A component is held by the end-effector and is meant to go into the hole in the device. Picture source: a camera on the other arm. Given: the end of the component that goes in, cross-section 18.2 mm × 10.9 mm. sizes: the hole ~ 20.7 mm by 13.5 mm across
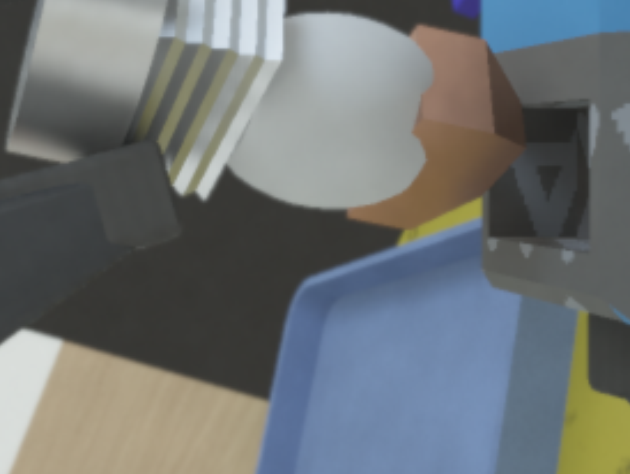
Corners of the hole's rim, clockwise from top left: (488, 107), (589, 98), (589, 254), (488, 237)
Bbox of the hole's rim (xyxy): [488, 98, 589, 254]
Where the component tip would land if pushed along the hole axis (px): (512, 150)
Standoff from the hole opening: 1.1 mm
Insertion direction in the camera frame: [1.00, 0.00, 0.09]
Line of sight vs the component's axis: 66°
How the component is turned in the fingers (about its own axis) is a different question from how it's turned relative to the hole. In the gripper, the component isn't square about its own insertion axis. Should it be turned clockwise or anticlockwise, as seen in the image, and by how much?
clockwise, 24°
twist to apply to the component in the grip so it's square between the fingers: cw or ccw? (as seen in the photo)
cw
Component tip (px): (500, 150)
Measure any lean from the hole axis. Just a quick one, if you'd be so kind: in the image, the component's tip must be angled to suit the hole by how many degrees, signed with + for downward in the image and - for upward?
-12°
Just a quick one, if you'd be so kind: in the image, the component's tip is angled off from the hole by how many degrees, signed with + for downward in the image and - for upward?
+12°
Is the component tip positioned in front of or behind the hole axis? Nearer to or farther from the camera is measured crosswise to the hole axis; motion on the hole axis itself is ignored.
Behind
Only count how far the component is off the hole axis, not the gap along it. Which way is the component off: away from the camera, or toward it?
away
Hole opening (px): (534, 174)
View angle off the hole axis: 64°
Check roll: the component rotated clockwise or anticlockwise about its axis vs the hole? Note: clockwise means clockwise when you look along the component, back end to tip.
Anticlockwise
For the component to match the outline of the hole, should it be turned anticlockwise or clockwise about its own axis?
Clockwise
